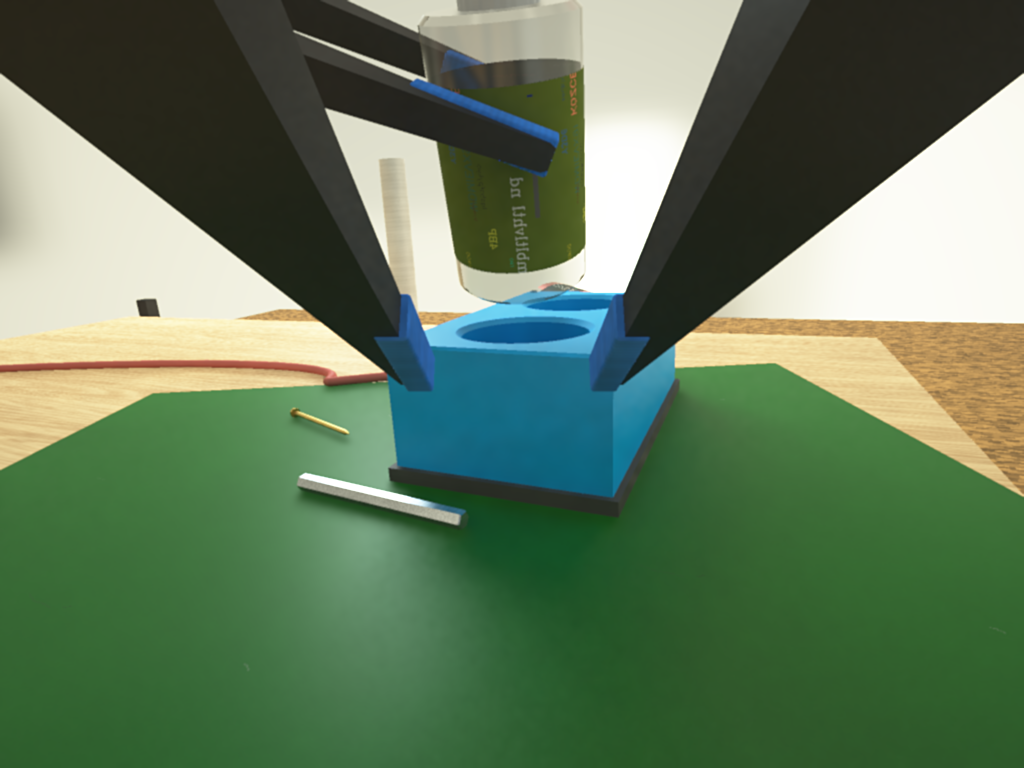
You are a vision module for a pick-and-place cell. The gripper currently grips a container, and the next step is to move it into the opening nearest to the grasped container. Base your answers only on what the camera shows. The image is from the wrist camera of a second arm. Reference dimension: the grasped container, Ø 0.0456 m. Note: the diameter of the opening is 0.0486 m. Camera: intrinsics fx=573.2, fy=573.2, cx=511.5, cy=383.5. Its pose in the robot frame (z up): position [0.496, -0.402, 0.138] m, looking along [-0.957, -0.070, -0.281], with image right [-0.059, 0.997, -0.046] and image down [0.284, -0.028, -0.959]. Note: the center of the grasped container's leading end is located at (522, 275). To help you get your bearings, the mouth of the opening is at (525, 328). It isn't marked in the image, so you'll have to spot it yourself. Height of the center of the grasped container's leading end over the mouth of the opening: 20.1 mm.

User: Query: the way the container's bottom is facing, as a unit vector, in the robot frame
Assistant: [-0.35, 0.03, -0.94]
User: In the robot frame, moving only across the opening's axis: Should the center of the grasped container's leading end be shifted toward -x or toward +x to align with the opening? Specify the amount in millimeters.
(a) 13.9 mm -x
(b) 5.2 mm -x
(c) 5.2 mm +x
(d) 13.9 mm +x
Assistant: b
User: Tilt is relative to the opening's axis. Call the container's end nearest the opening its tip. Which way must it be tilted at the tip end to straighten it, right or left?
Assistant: left
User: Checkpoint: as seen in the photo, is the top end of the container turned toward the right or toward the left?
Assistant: left
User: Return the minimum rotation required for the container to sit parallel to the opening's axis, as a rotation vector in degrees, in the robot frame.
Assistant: [-2, -20, 0]
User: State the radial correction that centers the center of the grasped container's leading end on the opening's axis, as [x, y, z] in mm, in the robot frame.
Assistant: [-5.2, -0.1, 0.0]
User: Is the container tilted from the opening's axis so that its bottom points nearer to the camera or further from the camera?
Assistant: Further
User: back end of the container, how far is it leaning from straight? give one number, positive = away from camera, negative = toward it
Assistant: -20°
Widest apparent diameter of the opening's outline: 129 px
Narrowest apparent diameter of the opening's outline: 25 px
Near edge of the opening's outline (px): (525, 342)
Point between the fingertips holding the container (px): (553, 131)
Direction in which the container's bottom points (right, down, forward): [0.09, 0.80, 0.60]
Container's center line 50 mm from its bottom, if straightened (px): (516, 124)
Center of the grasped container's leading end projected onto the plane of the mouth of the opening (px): (525, 331)
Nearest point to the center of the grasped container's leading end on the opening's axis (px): (523, 274)
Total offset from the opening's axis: 5.2 mm
